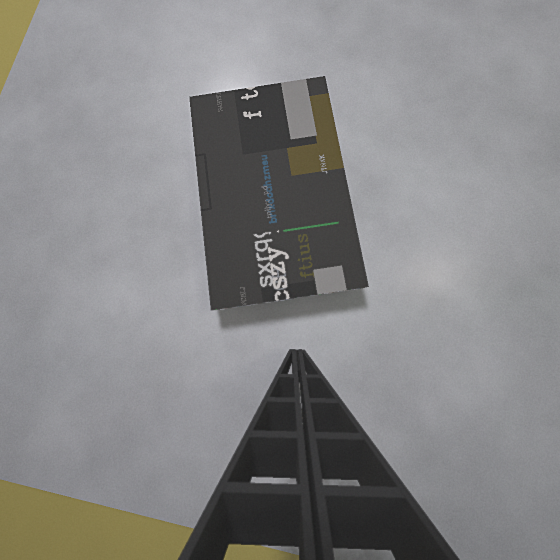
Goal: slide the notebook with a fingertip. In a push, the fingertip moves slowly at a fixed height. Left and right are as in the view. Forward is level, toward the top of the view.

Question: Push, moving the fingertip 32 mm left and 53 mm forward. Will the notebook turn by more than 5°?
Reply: Yes.

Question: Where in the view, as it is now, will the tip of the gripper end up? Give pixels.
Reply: [237, 254]

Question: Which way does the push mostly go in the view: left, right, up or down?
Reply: up
